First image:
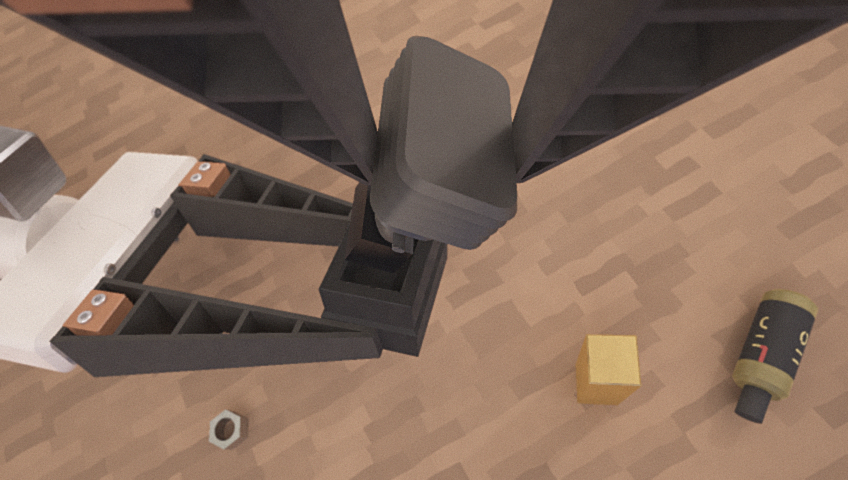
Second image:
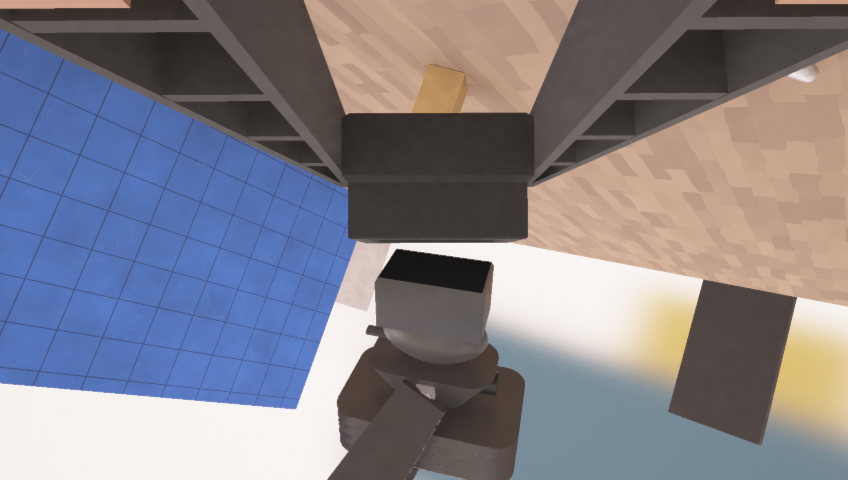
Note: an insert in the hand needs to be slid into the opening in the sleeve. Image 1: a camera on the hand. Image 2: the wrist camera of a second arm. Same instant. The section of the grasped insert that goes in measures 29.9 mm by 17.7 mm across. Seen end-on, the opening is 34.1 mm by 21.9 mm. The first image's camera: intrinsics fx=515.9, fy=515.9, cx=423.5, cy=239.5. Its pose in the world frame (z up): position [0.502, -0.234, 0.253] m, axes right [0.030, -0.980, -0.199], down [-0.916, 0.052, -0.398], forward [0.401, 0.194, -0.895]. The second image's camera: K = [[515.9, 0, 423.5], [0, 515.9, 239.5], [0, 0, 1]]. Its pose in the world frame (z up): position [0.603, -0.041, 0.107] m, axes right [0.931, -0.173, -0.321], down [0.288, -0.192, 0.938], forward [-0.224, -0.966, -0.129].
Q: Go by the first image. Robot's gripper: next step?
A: Tilt the insert's tail end 27 degrees left and 14 degrees farther from the camera, pivoting on its tip. Roll it 14 degrees clockwise, as seen from its tail end. Shift the insert 3.4 mm right. Then slide it straight in.
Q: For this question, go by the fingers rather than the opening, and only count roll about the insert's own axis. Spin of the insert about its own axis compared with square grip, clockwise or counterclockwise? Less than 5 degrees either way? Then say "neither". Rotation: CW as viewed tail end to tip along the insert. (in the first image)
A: neither
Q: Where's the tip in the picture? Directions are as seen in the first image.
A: (372, 231)
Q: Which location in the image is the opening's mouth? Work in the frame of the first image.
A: (384, 247)
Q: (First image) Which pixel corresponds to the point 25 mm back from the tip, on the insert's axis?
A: (402, 193)
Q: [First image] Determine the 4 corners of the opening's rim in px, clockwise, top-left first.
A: (370, 209), (425, 218), (400, 290), (339, 278)
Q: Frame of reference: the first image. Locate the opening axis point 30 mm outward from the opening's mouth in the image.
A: (376, 186)
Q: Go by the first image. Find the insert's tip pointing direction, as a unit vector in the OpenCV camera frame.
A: [-0.46, 0.47, 0.76]
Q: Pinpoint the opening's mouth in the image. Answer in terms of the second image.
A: (436, 241)
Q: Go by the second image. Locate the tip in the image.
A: (436, 269)
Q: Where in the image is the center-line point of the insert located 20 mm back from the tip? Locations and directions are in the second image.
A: (434, 327)
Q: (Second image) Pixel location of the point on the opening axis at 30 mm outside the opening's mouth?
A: (437, 347)
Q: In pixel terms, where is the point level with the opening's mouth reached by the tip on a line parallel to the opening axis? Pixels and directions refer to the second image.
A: (436, 240)
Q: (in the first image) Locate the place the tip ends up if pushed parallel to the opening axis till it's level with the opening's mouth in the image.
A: (374, 246)
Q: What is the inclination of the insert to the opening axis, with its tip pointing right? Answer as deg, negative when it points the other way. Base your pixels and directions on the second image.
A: 1
